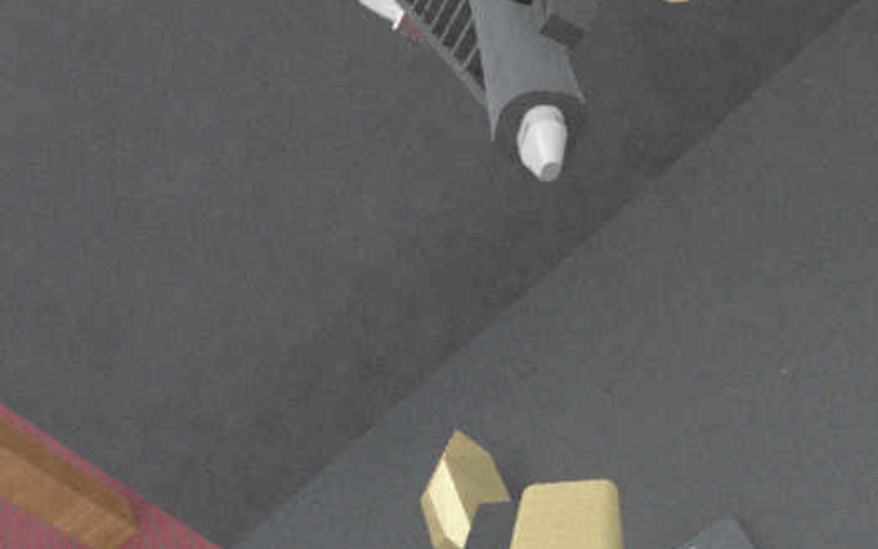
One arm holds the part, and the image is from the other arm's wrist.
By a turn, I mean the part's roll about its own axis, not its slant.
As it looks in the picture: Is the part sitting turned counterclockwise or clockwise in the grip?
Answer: Counterclockwise
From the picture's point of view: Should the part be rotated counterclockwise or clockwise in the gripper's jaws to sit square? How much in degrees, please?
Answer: 15 degrees clockwise
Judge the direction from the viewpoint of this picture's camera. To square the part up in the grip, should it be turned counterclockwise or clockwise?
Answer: Clockwise
